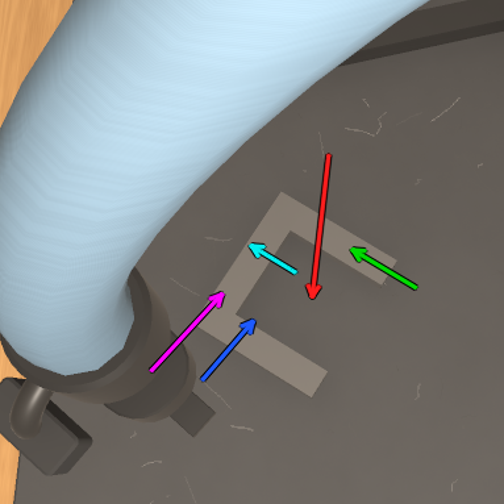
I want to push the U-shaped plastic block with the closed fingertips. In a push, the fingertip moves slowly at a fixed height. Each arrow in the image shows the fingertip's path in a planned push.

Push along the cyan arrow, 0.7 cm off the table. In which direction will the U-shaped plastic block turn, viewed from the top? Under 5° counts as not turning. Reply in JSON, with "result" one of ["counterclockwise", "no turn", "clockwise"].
{"result": "counterclockwise"}
